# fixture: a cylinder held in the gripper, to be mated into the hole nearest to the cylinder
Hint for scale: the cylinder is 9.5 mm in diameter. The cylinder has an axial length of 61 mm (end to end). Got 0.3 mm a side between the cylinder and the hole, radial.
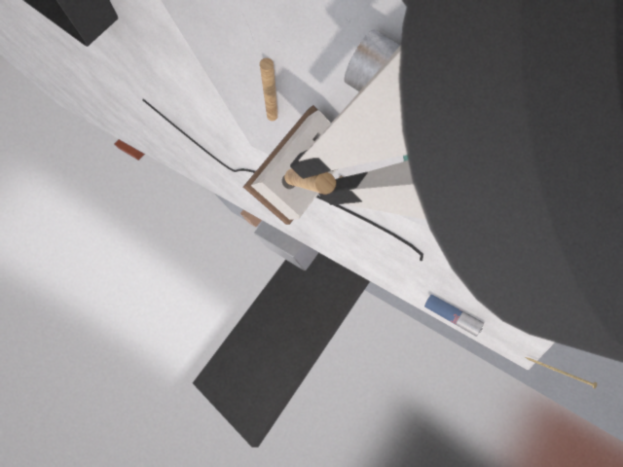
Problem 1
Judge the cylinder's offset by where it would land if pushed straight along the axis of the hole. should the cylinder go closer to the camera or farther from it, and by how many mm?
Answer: farther from the camera, 3 mm
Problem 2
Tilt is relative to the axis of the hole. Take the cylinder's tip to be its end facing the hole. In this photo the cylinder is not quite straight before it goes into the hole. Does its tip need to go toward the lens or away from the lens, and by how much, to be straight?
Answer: Toward the lens, 10°
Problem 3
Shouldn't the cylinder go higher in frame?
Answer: No
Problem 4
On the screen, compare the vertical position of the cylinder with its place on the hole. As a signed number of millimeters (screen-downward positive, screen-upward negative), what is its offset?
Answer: -2 mm
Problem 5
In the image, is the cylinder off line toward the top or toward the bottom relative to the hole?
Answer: Toward the top
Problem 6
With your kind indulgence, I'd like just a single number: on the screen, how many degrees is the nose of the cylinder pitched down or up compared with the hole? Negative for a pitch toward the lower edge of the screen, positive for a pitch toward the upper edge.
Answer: +7°
